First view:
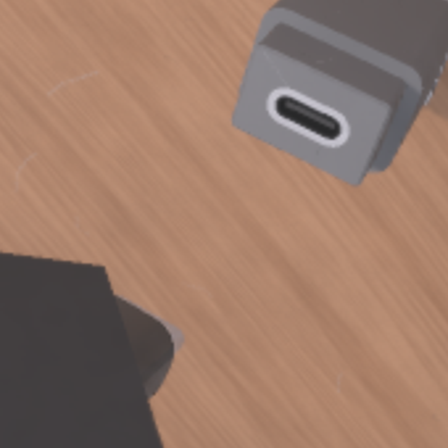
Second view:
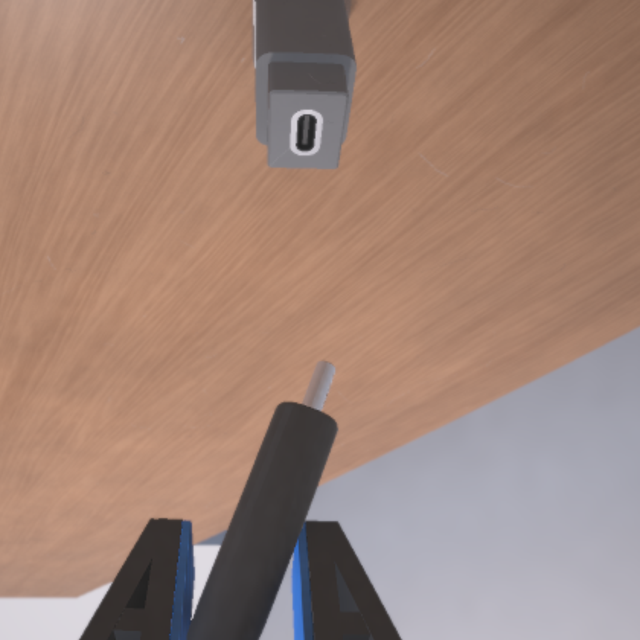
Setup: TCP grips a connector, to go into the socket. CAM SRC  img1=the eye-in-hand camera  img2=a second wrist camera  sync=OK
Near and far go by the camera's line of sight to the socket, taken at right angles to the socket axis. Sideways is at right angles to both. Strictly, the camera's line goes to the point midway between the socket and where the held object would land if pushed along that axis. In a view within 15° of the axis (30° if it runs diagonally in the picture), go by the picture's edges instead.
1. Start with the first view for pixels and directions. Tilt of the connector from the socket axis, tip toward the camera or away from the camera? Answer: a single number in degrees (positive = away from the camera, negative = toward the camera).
19.6
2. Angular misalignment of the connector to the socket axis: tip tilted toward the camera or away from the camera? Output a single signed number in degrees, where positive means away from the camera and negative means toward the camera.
19.6
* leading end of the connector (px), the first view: (145, 322)
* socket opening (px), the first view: (308, 117)
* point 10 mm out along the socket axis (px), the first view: (280, 153)
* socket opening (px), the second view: (306, 133)
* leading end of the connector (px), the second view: (324, 374)
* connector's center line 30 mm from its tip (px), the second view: (241, 591)
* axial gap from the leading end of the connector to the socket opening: 44.4 mm
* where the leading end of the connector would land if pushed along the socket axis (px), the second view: (310, 135)
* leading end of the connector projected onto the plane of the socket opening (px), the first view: (302, 120)
